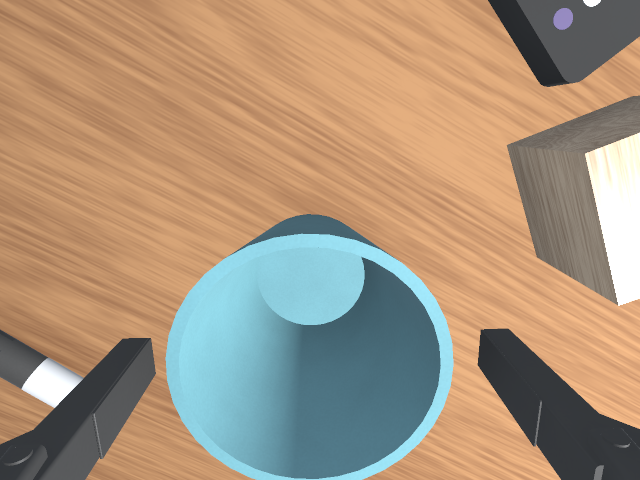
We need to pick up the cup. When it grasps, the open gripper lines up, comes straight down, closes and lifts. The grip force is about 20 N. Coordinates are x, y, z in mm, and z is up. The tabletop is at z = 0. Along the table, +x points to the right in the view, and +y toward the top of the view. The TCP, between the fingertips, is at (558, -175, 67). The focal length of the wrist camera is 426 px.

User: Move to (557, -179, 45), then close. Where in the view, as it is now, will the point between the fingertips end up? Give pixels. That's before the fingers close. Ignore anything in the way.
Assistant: (312, 330)

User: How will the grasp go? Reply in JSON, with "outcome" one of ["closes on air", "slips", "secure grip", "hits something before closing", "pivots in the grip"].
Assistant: {"outcome": "secure grip"}

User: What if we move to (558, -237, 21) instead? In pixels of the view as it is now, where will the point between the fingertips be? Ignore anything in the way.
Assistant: (316, 423)

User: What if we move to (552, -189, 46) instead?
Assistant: (300, 356)
